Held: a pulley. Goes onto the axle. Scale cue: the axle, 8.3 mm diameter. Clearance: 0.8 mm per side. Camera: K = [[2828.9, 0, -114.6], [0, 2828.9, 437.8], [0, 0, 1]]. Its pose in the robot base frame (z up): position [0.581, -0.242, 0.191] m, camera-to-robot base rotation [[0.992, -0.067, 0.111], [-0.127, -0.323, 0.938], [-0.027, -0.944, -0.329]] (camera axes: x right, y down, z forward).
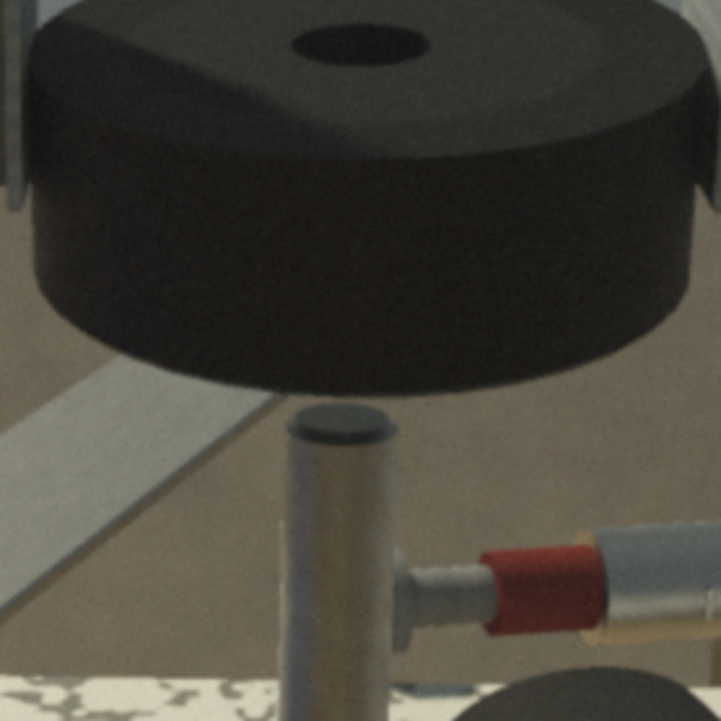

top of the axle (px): [341, 417]
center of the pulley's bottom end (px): [355, 268]
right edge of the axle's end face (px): [388, 418]
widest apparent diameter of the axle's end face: 93 px
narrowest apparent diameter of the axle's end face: 30 px
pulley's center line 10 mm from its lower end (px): [358, 138]
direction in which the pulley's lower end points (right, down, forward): [0.05, 0.90, 0.43]
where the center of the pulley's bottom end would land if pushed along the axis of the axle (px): [351, 401]

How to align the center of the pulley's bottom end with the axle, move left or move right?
left

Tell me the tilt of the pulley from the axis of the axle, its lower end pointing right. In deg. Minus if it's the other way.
+0.3

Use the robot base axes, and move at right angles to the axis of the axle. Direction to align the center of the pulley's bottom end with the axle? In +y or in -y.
-y

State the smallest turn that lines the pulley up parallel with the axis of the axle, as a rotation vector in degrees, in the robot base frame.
[-6, 2, 0]

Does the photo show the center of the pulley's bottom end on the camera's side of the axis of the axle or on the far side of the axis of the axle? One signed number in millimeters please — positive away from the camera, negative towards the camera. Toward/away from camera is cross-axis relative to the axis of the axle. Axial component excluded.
+3.7

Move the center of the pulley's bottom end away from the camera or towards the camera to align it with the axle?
towards

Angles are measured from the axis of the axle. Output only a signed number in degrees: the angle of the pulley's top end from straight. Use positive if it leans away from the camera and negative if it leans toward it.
-6.4

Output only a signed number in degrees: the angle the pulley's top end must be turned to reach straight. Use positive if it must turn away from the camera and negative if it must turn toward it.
6.4

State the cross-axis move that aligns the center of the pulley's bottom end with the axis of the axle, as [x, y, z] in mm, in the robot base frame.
[-1.7, -3.3, 0.0]

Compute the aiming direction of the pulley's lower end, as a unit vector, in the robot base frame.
[0.04, 0.10, -0.99]
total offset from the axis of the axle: 3.8 mm
